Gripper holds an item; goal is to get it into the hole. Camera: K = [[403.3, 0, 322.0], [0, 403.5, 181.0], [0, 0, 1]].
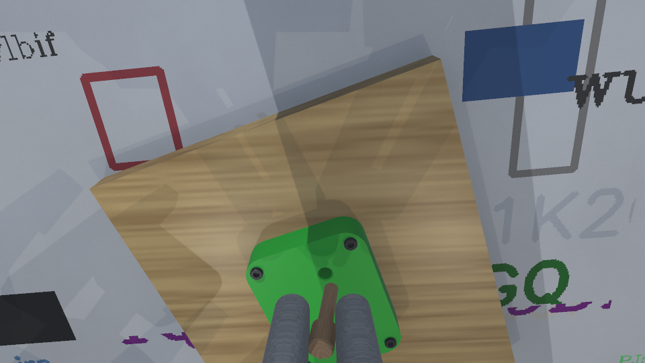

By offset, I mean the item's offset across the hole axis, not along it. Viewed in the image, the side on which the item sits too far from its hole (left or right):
Right
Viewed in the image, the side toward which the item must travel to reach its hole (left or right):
Left
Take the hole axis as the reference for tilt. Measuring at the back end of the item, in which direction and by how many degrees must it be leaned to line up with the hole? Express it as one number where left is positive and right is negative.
-8°
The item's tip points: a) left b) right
b
